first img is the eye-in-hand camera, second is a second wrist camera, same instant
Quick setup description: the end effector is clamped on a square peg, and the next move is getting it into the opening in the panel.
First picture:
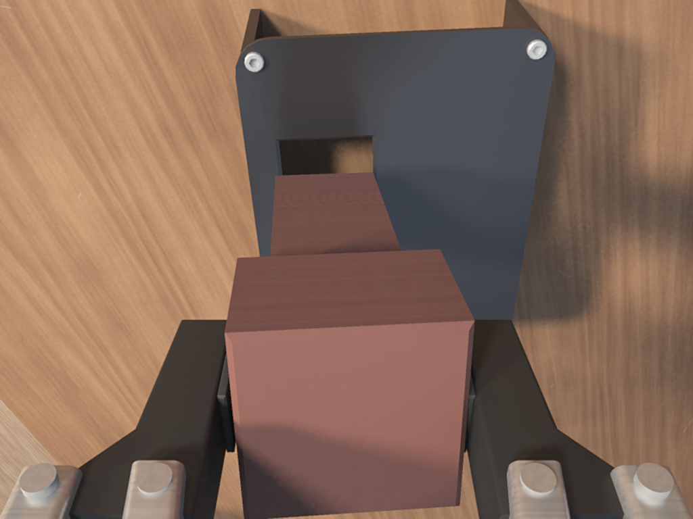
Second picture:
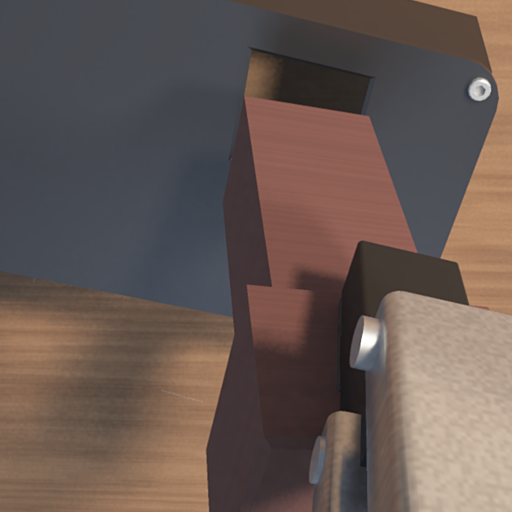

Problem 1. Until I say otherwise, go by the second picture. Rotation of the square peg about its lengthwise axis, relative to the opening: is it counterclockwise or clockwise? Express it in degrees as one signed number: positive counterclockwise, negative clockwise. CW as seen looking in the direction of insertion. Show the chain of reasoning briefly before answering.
Across its tip, its midline runs from (236, 150) to (348, 166)
Matched to the opening, that would run from (236, 151) to (348, 164)
So it's rolled about 2° clockwise
Final answer: -2

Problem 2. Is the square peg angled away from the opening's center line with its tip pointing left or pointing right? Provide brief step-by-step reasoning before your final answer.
Tip at (293, 158)
50 mm back along its center line: (329, 328)
If it were straight, that would be at (267, 310)
The difference has a component of 64.9 px right
At about 6.24 px/mm, that's 64.9 / 6.24 = 10.4 mm
Its tail end leans asin(10.4 / 50) = 12° that way, so its tip points left
Final answer: left

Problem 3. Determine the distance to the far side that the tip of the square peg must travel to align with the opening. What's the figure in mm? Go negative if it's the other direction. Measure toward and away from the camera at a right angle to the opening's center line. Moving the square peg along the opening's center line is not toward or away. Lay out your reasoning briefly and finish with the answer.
The second picture: tip at (293, 158), opening at (299, 120)
The first picture: tip at (325, 218), opening at (328, 181)
Let g be the gap along the axis, d the offset away from the second picture's camera, and s the offset to the right in the second picture
s ≈ 0.2 mm
In the second picture it looks 7.7 mm out along the axis: 0.44 g + 0.9 d = 7.7
In the first picture it looks 9.9 mm out along the axis: 0.51 g - 0.05 d - 0.86 s = 9.9
Solving: g = 19.6 mm, d = -1.0 mm
Final answer: 1.0

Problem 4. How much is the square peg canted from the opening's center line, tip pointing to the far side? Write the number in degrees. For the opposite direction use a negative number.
-3
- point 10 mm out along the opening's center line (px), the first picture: (328, 199)
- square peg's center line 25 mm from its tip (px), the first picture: (330, 257)
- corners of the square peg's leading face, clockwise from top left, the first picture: (278, 177), (369, 174), (369, 256), (283, 260)
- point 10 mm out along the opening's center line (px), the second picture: (295, 141)
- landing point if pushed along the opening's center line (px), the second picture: (300, 116)
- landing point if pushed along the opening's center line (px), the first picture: (324, 180)

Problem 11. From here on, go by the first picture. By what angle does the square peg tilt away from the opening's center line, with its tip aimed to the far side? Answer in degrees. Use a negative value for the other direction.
12

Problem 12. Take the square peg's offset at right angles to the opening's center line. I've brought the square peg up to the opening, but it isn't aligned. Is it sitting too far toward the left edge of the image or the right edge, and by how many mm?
The left edge, 1.1 mm

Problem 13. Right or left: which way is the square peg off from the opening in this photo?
It's off to the left.
